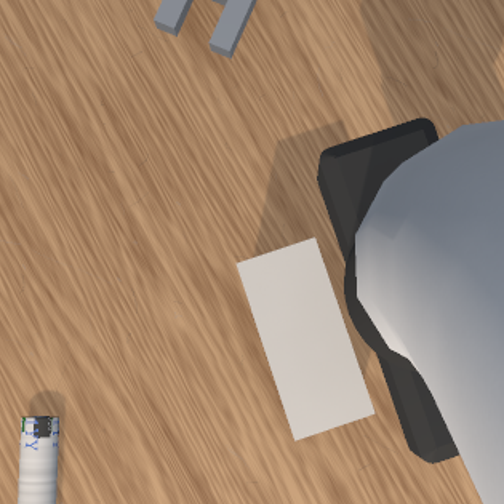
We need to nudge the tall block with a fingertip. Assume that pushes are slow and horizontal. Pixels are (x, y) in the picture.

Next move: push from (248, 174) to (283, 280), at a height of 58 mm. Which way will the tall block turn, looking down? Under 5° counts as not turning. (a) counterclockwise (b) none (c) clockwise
b

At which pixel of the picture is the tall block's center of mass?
(303, 341)

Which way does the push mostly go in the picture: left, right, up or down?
down
